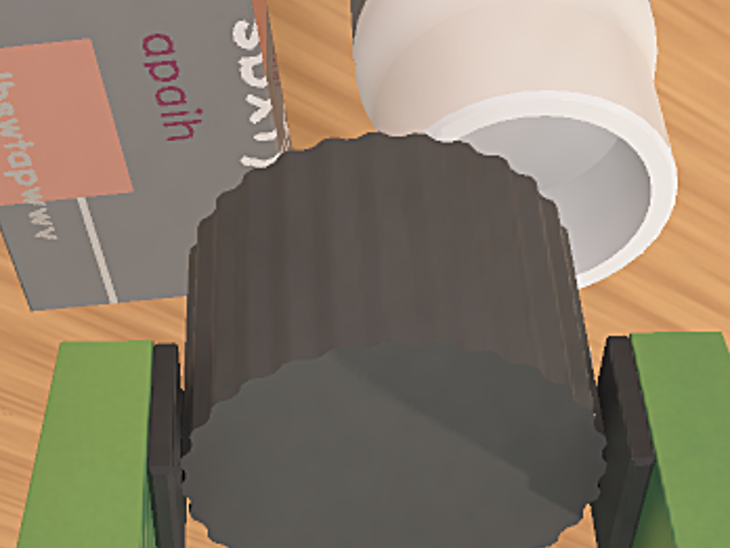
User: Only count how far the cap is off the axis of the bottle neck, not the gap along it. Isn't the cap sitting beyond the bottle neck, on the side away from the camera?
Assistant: No

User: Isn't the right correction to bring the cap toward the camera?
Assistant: No

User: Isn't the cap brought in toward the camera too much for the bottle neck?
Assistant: Yes

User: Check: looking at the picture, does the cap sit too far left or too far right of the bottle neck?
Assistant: Too far left

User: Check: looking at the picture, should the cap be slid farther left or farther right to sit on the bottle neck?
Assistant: Farther right
